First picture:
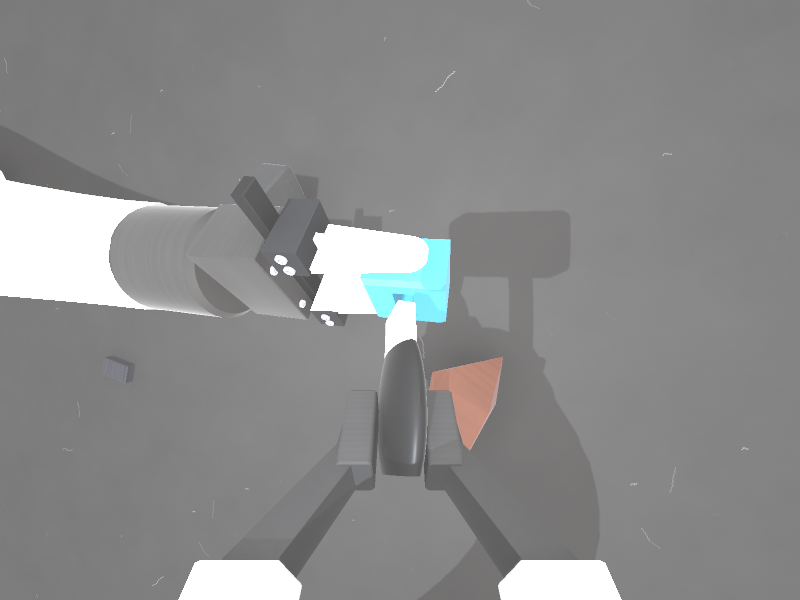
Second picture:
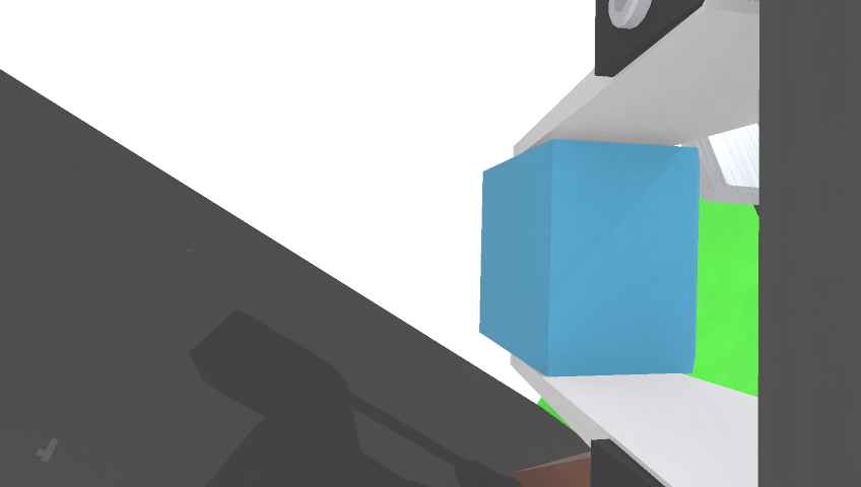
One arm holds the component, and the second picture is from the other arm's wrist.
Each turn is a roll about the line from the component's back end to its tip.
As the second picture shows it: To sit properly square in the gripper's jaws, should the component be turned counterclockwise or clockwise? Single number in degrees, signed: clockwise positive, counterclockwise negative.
17
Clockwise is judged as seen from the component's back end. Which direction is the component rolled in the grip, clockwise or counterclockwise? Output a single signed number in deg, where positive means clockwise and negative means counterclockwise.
17
